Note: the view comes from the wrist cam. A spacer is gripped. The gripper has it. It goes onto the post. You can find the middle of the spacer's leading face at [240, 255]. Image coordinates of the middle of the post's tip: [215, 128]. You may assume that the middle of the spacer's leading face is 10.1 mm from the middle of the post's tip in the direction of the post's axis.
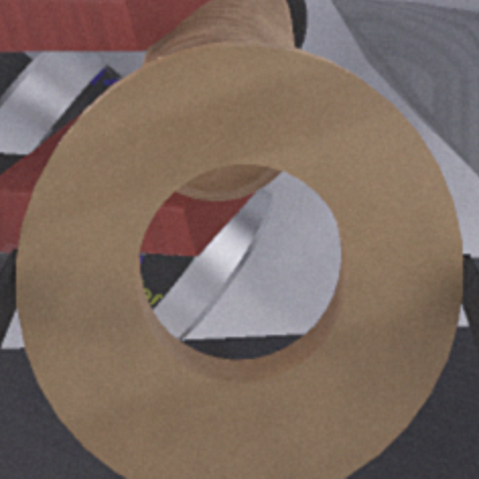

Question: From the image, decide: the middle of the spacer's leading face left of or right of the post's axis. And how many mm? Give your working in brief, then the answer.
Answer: Leading end at [240, 255], post at [215, 128]
Gap along the axis ≈ 10.1 mm
Pushed straight on, it lands at [241, 200]
Its miss has a component of 30.0 px right
Scale that way ≈ 10.02 px/mm
Offset = 30.0 / 10.02 = 3.0 mm
=> Right, 3.0 mm
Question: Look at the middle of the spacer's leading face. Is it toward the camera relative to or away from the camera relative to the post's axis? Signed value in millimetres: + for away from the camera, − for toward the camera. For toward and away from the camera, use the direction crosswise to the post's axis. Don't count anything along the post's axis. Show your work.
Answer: Leading end at [240, 255], post at [215, 128]
Gap along the axis ≈ 10.1 mm
Pushed straight on, it lands at [241, 200]
Its miss has a component of 71.2 px away from the camera
Scale that way ≈ 9.4 px/mm
Offset = 71.2 / 9.4 = 7.6 mm
=> 7.6
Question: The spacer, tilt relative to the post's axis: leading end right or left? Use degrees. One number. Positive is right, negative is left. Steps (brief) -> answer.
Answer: Leading end at [240, 255]
10 mm back along its center line: [246, 294]
If it were straight, that would be at [239, 323]
The difference has a component of 5.7 px right
At about 12.43 px/mm, that's 5.7 / 12.43 = 0.5 mm
Its back end leans asin(0.5 / 10) = 3° that way, so its leading end points left
=> -3
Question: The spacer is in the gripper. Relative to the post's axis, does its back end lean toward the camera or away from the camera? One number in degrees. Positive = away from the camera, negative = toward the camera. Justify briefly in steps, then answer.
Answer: If it were straight, the spacer would be seen about 31° from end-on
It's seen about 17° from end-on
Its back end leans 31 - 17 = 14° toward the camera, so its leading end points away from the camera
=> -14
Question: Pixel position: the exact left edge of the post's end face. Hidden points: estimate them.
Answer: [146, 125]
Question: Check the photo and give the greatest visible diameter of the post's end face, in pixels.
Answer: 137 px
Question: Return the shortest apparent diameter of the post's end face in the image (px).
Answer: 128 px
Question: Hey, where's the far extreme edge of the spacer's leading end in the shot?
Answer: [232, 477]
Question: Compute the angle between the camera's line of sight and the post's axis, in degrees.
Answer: 24°
